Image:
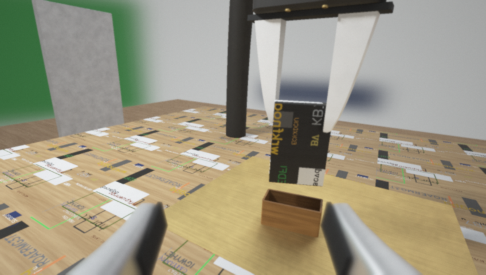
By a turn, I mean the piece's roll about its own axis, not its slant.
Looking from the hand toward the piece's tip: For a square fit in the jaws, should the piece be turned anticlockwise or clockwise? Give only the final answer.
clockwise
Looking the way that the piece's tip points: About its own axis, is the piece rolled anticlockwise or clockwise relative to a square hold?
anticlockwise
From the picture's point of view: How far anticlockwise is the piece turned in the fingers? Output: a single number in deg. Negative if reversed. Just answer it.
29
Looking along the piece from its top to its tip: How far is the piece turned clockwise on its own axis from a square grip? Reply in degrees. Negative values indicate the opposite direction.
-29
